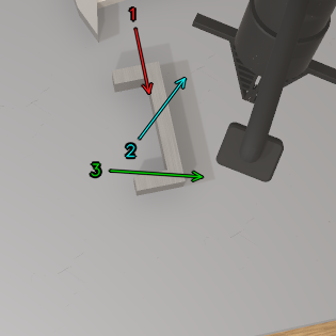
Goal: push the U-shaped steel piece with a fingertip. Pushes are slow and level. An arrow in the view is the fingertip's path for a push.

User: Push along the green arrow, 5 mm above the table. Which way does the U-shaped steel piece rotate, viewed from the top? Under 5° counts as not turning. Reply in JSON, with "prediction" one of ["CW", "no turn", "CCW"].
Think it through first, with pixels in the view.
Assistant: The push goes from (110, 170) to (201, 176).
In the view, it goes mostly right.
The center of mass is at (155, 127).
The push's line passes below the center of mass.
Pushing right, below the center of mass, turns it counterclockwise.
Answer: {"prediction": "CCW"}
